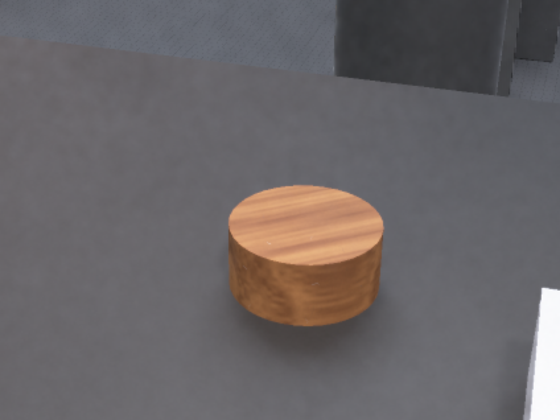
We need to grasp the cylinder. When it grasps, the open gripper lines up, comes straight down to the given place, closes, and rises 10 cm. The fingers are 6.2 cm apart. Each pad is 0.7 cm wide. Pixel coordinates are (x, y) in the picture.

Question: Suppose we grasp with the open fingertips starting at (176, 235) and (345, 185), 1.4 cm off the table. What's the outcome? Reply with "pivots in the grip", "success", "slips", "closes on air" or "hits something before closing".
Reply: slips
